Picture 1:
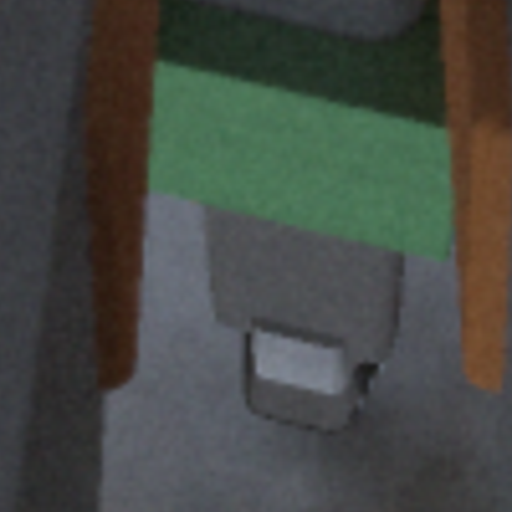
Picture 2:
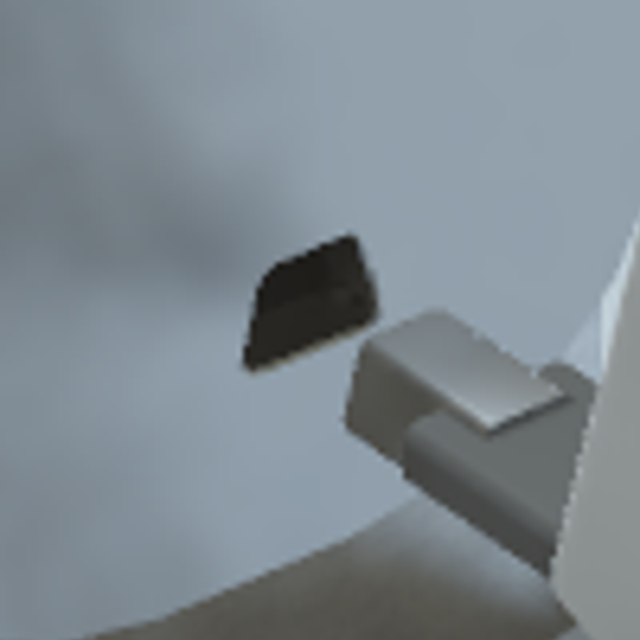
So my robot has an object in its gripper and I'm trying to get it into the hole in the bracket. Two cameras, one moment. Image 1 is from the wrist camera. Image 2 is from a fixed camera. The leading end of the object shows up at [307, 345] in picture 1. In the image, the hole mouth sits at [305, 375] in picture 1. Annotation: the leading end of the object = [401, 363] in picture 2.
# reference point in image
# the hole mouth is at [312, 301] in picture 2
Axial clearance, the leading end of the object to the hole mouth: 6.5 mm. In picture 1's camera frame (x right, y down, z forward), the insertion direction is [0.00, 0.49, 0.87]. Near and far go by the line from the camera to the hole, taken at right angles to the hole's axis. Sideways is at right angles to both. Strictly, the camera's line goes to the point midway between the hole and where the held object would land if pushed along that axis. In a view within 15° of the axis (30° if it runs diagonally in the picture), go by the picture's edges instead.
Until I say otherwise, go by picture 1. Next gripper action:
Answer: It's lined up and straight, so push it straight in.
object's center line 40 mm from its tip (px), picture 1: [302, 71]
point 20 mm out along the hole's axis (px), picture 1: [304, 265]
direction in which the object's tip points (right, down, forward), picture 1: [0.01, 0.50, 0.87]
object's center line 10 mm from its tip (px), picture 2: [546, 462]
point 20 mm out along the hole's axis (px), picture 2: [599, 500]
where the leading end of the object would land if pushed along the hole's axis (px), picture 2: [309, 299]
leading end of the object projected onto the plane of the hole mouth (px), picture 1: [307, 378]
